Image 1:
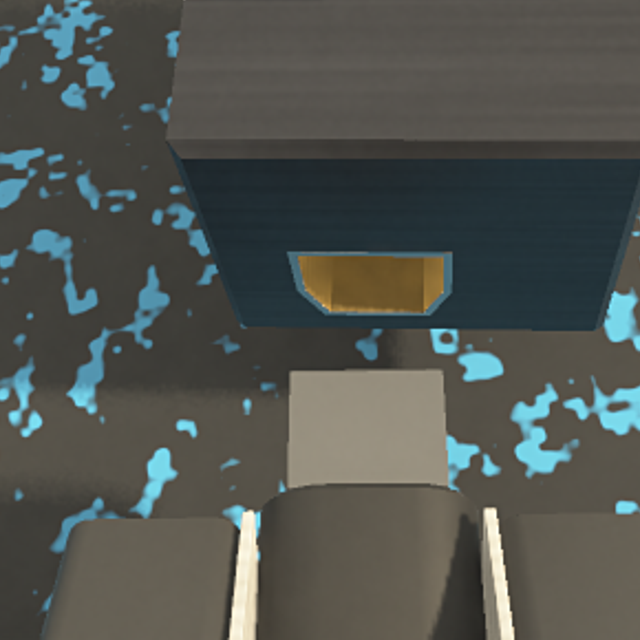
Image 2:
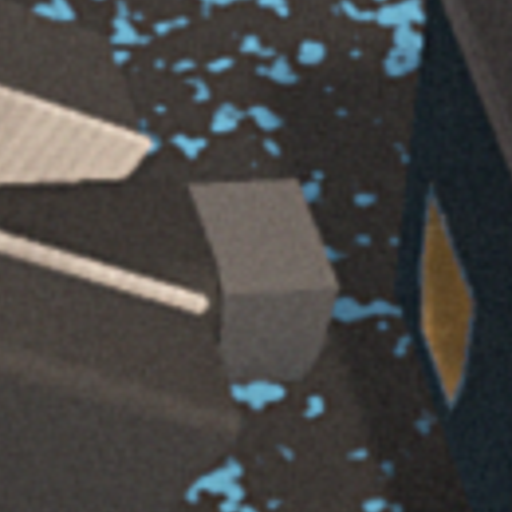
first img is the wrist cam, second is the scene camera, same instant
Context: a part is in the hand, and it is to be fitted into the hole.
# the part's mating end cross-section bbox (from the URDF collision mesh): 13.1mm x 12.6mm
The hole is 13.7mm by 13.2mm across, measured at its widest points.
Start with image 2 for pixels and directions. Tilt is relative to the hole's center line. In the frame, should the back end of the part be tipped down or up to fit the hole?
down
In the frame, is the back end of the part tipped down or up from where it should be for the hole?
up
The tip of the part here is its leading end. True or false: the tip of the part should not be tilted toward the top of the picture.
False
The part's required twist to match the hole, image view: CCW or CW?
CCW
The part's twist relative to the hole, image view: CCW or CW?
CW
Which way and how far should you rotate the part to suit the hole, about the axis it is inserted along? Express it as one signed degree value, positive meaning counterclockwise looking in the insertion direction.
+2.6°
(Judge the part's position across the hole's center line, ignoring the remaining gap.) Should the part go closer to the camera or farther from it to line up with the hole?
Farther
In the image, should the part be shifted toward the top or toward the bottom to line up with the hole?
Toward the bottom
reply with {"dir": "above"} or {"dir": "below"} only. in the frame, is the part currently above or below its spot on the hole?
{"dir": "above"}
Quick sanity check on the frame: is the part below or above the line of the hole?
Above
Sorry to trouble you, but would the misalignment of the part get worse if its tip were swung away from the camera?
Yes
